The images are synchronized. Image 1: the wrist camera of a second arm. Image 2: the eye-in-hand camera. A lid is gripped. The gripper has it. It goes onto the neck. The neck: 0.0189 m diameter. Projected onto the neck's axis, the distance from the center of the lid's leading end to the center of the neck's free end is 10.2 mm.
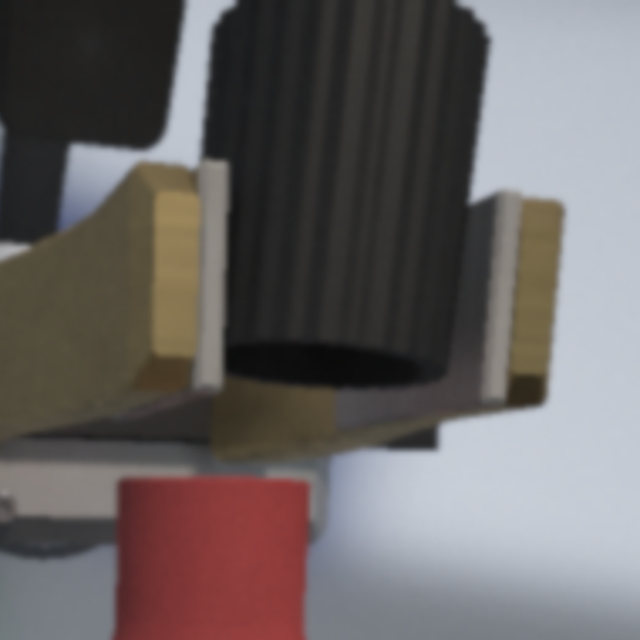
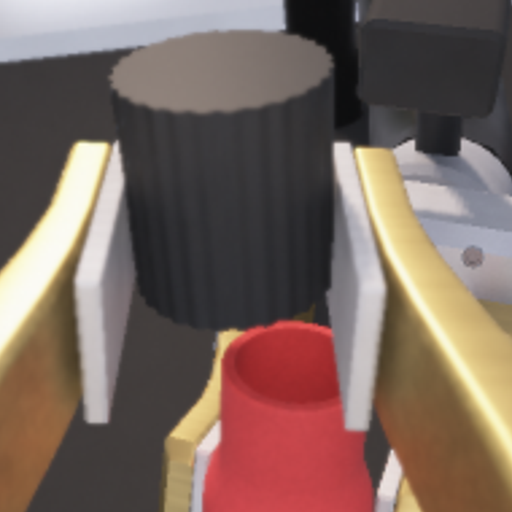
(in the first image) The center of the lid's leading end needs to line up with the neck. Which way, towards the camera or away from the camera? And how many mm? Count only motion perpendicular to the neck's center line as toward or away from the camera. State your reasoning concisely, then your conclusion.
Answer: The first image: leading end at (313, 366), neck at (213, 479)
The second image: leading end at (235, 272), neck at (296, 363)
Let g be the gap along the axis, d the offset away from the first image's camera, and s the offset to the right in the first image
s ≈ 9.0 mm
In the first image it looks 10.2 mm out along the axis: 1.0 g - 0.03 d = 10.2
In the second image it looks 10.6 mm out along the axis: 0.8 g - 0.58 d + 0.15 s = 10.6
Solving: g = 10.1 mm, d = -2.0 mm
So: Away, 2.0 mm

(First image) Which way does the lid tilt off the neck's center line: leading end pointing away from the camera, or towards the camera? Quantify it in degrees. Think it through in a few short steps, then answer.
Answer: Leading end at (313, 366)
20 mm back along its center line: (338, 131)
If it were straight, that would be at (324, 126)
The difference has a component of 4.1 px away from the camera
At about 3.69 px/mm, that's 4.1 / 3.69 = 1.1 mm
Its tail end leans asin(1.1 / 20) = 3° that way, so its leading end points towards the camera
So: Towards, 3°
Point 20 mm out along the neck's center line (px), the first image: (219, 256)
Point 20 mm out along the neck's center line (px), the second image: (305, 222)
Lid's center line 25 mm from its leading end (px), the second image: (221, 83)
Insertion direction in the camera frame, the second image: [0.00, 0.87, 0.50]
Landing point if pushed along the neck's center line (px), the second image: (233, 339)
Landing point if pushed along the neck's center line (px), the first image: (308, 480)

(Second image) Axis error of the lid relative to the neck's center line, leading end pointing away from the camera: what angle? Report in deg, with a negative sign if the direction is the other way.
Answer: +2

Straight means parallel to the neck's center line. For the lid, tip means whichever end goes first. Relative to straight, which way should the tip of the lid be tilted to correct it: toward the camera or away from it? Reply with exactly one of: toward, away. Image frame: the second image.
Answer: toward
